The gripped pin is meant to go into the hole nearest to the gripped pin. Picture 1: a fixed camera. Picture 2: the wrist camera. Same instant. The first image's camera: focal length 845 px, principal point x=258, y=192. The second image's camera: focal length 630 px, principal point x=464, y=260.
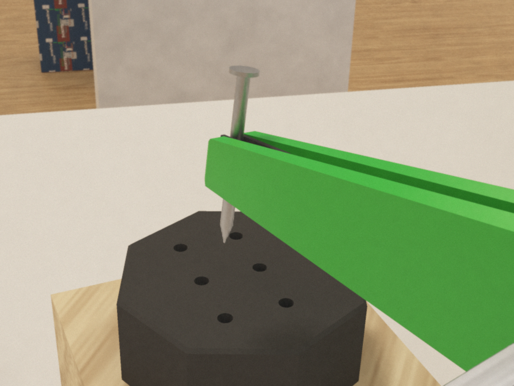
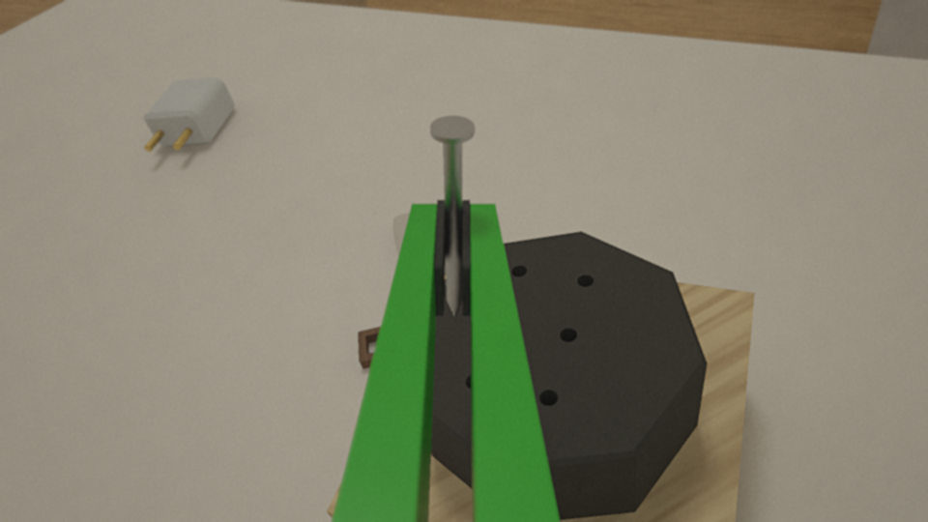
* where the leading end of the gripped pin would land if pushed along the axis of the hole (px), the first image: x=223, y=317
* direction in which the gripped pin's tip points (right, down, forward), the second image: [0.00, 0.74, 0.67]
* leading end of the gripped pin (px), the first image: x=224, y=242
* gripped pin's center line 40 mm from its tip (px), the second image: x=452, y=141
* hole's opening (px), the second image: x=474, y=381
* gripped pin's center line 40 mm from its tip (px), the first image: x=243, y=80

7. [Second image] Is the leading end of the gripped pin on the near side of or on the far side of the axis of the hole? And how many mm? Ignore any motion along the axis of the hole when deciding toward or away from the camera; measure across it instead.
far side, 1 mm
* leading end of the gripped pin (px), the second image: x=455, y=315
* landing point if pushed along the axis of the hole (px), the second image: x=474, y=379
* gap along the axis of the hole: 23 mm
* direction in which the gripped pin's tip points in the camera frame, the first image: [-0.12, 0.93, 0.35]
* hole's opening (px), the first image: x=225, y=318
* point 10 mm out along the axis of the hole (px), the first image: x=225, y=286

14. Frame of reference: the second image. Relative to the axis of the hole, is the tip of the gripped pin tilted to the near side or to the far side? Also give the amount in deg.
near side, 1°

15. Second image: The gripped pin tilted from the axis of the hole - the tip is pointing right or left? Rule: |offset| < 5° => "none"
left

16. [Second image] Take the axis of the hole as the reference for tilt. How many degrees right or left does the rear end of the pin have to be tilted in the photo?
11° left.
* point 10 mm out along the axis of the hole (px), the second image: x=466, y=355

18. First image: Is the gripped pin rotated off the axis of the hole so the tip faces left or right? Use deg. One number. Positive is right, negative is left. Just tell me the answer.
-6

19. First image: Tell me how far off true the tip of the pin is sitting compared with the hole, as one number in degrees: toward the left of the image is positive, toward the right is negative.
6°
